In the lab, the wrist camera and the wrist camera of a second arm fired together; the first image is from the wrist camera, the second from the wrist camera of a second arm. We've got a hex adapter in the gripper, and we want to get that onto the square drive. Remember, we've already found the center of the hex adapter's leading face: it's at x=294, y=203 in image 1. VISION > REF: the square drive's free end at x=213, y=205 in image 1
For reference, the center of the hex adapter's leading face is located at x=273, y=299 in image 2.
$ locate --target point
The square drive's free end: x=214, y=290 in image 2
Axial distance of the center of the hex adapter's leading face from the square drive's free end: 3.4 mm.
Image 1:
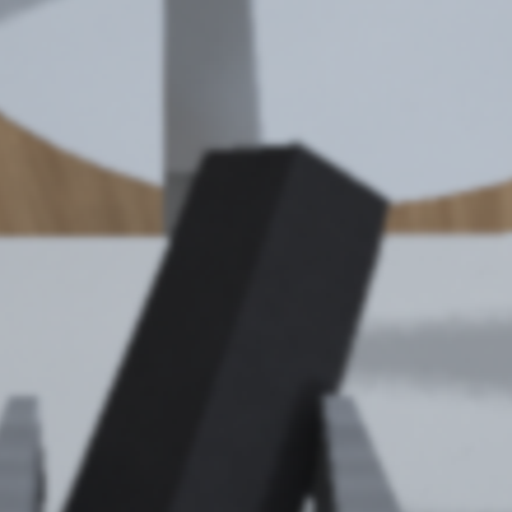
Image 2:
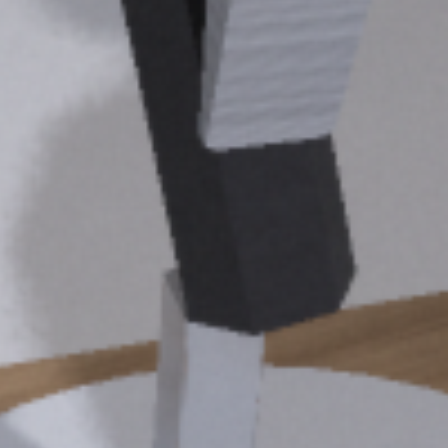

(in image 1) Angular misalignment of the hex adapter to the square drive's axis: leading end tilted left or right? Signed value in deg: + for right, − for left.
+19
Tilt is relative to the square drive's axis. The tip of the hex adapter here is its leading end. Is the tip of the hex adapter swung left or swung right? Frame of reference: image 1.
It's swung right.
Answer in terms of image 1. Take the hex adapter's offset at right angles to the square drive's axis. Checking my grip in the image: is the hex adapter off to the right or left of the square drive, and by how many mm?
Right, 7.4 mm
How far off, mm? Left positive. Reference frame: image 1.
-7.4 mm
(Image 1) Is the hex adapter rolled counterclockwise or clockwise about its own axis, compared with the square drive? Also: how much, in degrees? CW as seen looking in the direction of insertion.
1° clockwise
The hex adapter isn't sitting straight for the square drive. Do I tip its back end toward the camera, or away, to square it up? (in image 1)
Toward
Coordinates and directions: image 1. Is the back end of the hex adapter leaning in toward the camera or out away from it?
away
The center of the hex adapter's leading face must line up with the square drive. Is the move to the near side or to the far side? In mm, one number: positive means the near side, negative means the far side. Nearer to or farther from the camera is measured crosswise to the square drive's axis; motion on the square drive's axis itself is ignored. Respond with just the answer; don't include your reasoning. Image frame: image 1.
-3.7
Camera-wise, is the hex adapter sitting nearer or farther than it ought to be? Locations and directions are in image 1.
nearer
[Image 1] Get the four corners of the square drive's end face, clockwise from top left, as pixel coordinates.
x=161, y=171, x=265, y=170, x=262, y=238, x=163, y=239
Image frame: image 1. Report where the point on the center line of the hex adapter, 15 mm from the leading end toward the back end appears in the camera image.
x=245, y=345
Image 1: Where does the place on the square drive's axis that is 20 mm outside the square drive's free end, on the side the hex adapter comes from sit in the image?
x=218, y=384
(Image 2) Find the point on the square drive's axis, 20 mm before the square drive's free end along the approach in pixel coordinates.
x=225, y=142
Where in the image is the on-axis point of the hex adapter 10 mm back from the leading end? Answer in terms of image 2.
x=257, y=214
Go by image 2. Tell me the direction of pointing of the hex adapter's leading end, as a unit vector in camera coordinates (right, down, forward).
[0.23, 0.92, 0.33]
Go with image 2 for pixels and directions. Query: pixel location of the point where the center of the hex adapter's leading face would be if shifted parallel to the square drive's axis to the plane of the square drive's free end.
x=271, y=323
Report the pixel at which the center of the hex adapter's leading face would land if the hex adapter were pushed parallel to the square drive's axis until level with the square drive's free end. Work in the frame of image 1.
x=291, y=175
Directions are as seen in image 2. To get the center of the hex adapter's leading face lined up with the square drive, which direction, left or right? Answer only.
left
